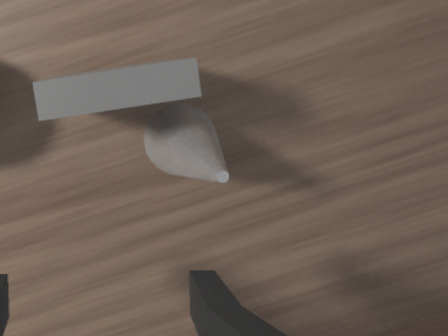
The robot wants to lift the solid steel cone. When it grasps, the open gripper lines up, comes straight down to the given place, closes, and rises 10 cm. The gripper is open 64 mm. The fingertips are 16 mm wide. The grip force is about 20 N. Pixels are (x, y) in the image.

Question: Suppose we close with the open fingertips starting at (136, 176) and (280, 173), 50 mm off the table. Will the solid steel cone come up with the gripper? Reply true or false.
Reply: true
